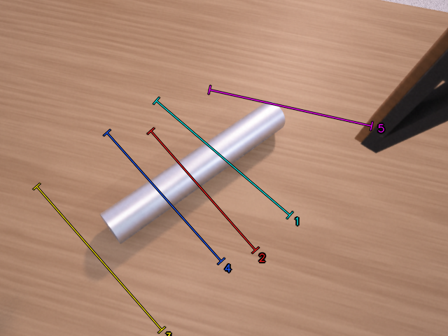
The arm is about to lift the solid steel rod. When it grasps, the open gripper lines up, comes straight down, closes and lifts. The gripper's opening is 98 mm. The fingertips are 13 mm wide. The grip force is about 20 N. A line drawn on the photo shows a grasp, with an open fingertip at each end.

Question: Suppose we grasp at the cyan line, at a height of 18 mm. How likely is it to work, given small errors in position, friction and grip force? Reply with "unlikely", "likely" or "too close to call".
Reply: unlikely
